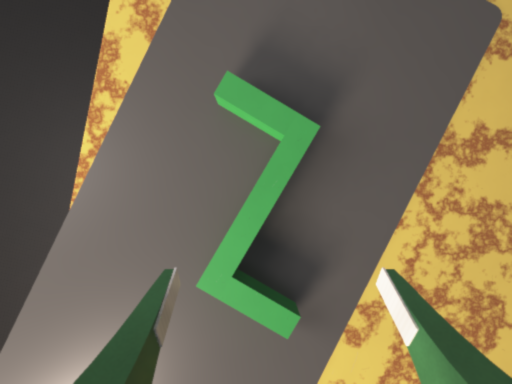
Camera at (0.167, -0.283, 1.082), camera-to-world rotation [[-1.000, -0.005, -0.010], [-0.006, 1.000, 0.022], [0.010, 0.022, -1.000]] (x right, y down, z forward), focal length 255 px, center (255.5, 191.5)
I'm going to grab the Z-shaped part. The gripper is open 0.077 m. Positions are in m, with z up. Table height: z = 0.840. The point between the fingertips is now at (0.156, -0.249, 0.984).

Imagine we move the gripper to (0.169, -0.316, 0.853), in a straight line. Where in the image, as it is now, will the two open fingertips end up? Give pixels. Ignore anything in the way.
(207, 150) and (293, 150)

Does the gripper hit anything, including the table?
Yes.
